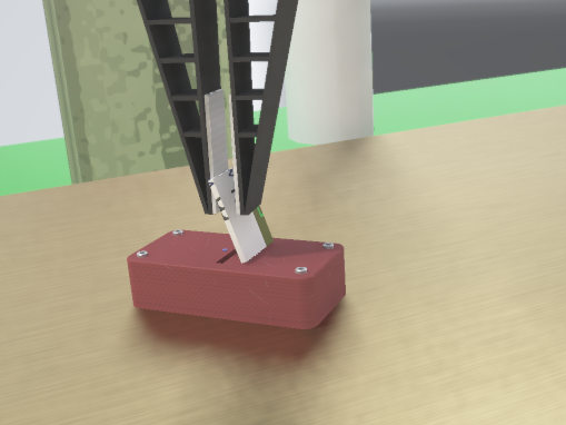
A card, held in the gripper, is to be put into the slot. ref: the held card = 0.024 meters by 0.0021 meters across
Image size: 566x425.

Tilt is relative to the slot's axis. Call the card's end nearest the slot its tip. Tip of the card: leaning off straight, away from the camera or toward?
Toward
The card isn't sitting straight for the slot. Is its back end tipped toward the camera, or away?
Away
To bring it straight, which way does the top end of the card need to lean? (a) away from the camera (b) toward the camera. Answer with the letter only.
b
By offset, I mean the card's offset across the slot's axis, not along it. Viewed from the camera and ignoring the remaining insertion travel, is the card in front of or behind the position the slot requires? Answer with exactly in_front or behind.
in_front
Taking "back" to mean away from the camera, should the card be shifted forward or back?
back
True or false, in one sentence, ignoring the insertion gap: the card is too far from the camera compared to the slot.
False, it is not too far from the camera.
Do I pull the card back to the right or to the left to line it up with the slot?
left
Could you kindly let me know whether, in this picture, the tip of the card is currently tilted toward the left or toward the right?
The tip is tilted toward the right.
